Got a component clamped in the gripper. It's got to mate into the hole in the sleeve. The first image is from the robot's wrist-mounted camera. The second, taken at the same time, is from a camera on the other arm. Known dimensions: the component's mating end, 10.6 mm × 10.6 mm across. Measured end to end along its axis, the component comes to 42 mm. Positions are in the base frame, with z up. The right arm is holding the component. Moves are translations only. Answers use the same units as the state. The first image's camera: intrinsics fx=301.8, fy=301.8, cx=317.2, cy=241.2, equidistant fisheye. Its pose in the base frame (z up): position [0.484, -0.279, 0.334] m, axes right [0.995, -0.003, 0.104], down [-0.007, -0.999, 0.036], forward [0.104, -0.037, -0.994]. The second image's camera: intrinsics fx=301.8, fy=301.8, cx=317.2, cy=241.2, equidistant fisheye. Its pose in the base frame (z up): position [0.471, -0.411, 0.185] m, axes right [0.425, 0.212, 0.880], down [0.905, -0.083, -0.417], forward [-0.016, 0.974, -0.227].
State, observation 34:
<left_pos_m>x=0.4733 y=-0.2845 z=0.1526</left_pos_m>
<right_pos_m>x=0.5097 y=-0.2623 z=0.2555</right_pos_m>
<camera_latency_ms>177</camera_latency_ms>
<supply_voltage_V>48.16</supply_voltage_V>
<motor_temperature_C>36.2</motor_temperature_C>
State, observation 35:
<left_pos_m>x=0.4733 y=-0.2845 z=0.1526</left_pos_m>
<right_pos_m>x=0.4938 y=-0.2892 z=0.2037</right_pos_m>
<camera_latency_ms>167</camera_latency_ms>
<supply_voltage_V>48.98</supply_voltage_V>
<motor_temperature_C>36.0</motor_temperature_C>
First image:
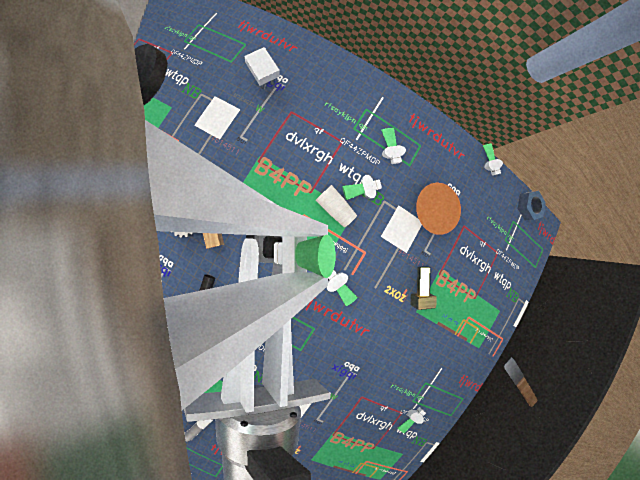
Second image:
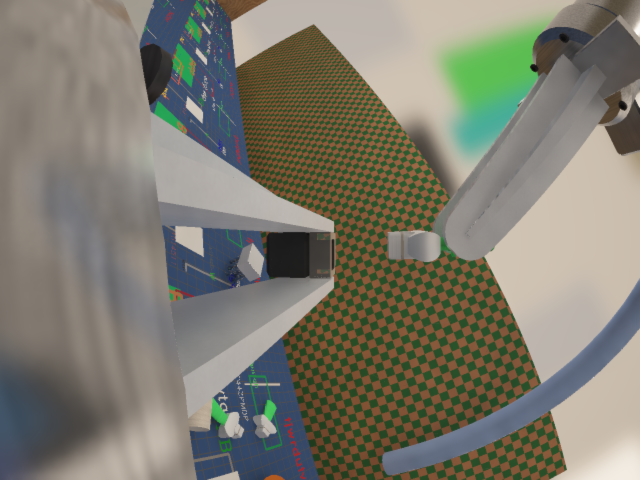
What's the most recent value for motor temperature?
36.0 C
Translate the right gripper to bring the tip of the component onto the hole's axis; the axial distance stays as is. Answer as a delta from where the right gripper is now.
x=0.0036 y=0.0028 z=-0.0018
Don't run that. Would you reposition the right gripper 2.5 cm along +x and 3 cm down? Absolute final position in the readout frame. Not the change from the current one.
x=0.5188 y=-0.2892 z=0.1737
